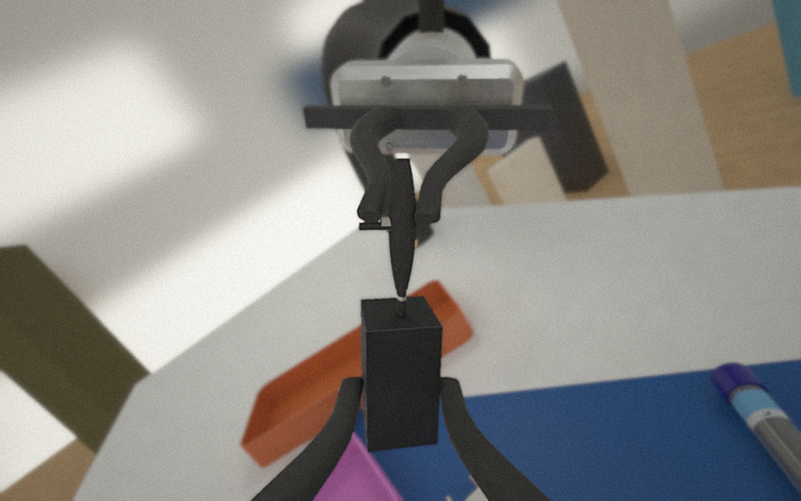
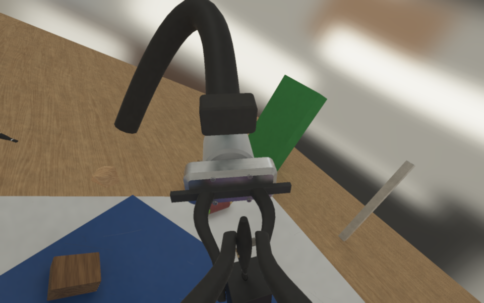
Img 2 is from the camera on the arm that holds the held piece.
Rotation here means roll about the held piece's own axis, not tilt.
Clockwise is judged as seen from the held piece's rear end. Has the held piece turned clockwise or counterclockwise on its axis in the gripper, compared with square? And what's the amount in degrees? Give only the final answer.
Counterclockwise, 17°
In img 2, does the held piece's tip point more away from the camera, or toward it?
Away
